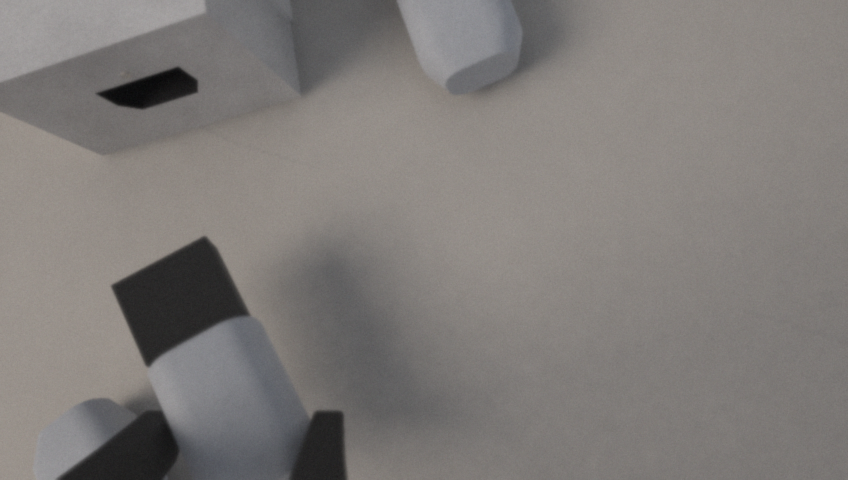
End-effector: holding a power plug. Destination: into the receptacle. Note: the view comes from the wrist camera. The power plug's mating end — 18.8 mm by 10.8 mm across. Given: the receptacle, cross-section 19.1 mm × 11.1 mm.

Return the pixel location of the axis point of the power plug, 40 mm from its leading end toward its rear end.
(259, 459)
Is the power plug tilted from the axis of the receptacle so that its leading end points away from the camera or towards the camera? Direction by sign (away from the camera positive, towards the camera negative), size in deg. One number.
12
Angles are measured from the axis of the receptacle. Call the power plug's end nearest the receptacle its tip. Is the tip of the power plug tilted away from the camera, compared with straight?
Yes
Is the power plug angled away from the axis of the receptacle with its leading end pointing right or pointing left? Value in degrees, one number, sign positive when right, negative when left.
-17
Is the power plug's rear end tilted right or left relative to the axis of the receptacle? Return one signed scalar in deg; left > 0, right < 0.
-17
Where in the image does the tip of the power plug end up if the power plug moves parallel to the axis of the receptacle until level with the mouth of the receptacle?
(152, 88)
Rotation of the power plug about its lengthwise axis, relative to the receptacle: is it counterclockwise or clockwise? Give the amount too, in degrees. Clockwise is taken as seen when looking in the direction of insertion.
Clockwise, 16°
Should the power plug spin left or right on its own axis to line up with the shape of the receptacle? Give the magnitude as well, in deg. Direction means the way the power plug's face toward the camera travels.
Left, 16°
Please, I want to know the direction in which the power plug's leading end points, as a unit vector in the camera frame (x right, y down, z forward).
[-0.50, -0.81, 0.31]
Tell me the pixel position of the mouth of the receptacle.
(153, 91)
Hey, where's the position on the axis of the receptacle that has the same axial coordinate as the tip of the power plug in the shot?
(169, 269)
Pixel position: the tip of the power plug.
(169, 268)
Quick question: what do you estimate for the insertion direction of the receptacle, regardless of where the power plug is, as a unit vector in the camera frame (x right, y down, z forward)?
[-0.17, -0.96, 0.24]
